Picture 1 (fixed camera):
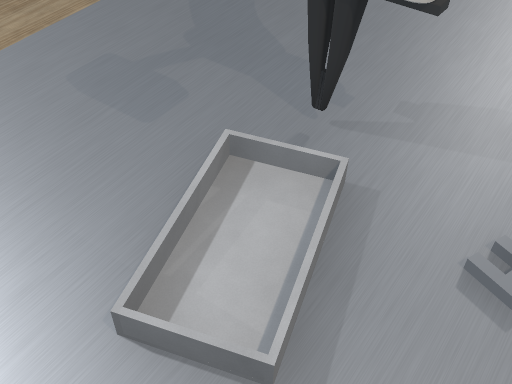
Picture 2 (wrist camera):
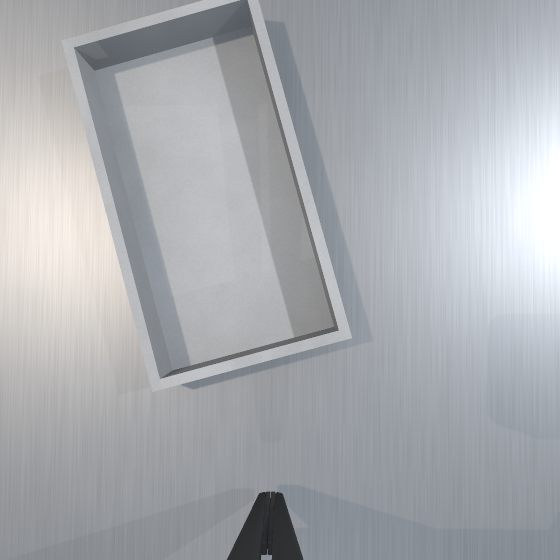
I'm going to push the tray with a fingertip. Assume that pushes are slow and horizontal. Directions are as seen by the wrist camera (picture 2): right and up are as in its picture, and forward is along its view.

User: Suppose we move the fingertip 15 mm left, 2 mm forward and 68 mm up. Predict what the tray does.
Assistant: It slides along with almost no turn.

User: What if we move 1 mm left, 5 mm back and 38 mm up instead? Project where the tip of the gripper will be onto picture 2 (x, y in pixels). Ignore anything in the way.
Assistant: (268, 403)

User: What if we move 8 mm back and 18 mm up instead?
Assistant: (270, 459)
